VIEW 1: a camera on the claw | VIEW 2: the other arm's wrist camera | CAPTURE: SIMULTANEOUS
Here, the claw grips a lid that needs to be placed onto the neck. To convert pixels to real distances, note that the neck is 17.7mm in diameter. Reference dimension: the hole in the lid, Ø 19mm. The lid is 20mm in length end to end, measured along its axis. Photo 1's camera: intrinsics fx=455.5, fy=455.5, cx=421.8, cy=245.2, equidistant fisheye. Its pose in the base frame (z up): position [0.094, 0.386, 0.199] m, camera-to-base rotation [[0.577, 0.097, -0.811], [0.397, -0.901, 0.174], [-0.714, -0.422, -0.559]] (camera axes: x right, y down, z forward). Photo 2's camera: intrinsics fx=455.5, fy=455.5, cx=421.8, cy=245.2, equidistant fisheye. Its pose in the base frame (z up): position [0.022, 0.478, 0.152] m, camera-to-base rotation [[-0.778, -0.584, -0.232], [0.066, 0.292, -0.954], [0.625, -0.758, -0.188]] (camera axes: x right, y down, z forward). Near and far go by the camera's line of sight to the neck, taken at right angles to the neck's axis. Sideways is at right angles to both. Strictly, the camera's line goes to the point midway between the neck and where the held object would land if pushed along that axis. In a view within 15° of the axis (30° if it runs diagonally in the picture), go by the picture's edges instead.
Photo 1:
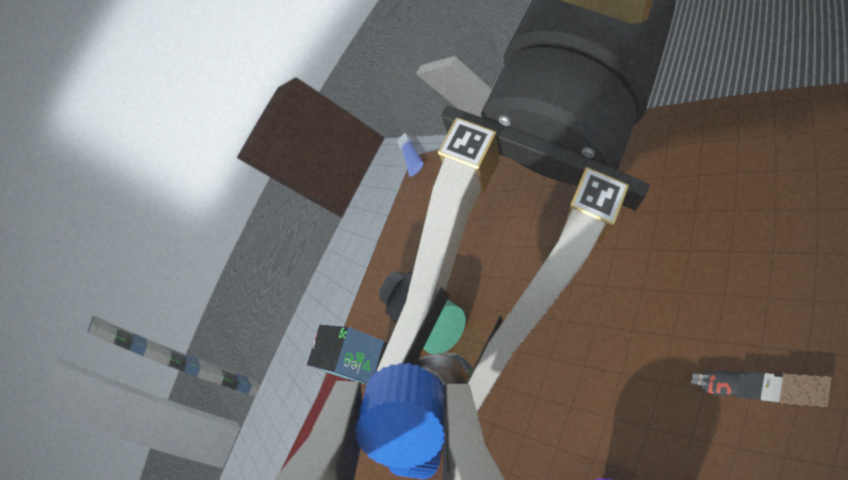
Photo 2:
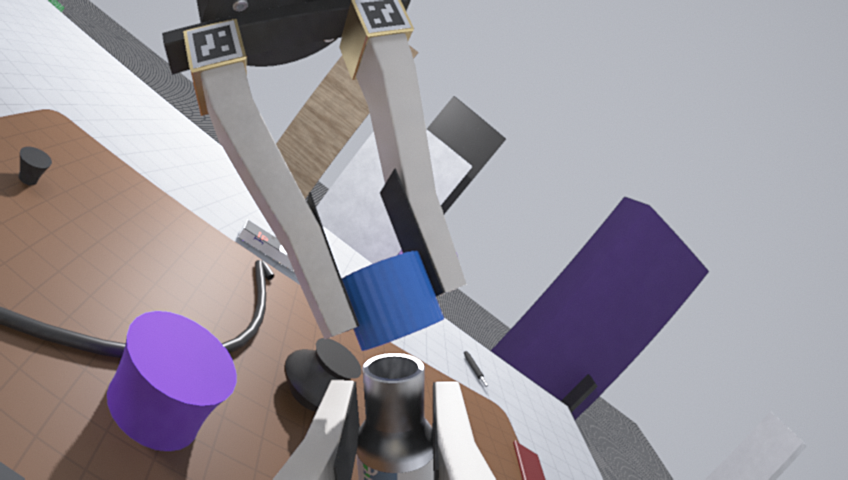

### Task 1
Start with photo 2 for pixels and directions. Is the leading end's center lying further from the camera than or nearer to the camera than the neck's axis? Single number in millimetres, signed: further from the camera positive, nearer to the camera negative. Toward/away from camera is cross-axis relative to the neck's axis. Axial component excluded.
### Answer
+1.1
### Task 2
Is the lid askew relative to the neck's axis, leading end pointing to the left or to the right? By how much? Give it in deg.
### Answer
Right, 20.3 degrees
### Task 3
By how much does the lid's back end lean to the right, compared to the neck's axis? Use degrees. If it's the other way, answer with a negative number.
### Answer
-20.3
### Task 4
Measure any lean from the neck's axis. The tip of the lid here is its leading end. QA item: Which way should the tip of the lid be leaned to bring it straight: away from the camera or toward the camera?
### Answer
The tip should be leaned 21.2° away from the camera.
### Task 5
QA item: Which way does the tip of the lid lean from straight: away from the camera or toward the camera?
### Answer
The tip leans 21.2° toward the camera.
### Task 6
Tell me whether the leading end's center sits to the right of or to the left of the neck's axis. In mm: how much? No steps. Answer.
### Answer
Right, 2.9 mm
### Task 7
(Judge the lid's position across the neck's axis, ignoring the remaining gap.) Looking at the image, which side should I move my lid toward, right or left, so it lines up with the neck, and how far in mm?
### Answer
Left, 2.9 mm
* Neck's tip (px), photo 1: (420,393)
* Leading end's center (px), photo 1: (403,396)
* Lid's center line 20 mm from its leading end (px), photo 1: (399,435)
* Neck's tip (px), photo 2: (393,366)
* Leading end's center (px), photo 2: (403,335)
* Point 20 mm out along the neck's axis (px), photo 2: (391,301)
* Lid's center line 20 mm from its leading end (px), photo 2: (377,269)
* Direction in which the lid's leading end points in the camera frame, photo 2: [0.37, 0.92, -0.13]
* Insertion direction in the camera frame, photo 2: [0.00, 0.98, 0.21]
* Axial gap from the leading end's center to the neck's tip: 9.4 mm
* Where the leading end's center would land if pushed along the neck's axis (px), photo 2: (403,364)
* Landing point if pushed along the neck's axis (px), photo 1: (411,393)
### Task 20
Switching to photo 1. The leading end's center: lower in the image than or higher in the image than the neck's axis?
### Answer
Higher
